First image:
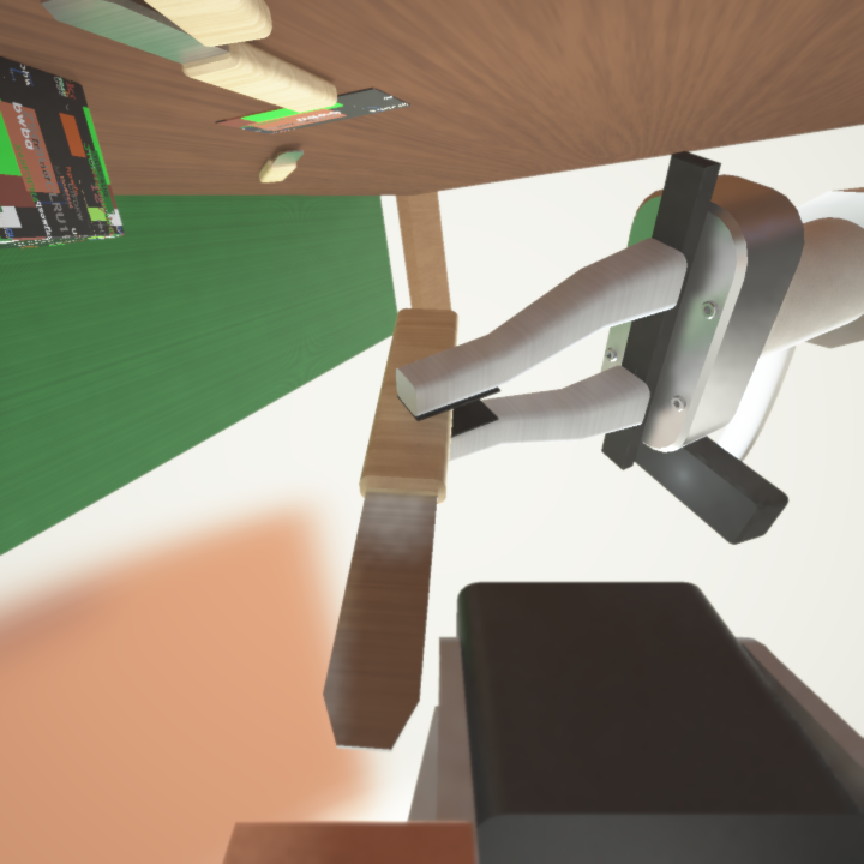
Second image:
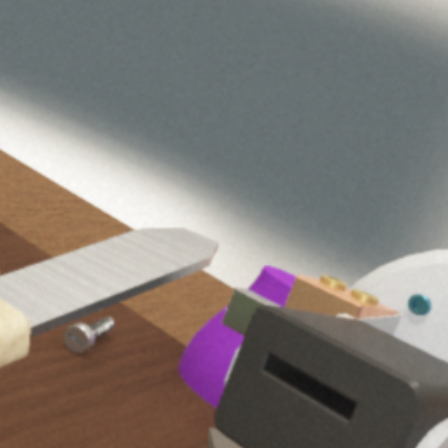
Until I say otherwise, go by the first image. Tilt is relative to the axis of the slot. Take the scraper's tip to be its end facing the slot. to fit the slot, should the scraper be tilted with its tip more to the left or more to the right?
right
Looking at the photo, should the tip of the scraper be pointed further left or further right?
It should be pointed further right.
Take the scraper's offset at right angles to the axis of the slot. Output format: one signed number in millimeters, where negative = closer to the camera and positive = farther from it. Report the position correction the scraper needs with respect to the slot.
-15.7
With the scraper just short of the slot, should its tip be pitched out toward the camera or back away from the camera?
Out toward the camera
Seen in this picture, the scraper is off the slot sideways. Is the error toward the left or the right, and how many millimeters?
Toward the left, 31.0 mm
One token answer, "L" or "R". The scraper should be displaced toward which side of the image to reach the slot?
R
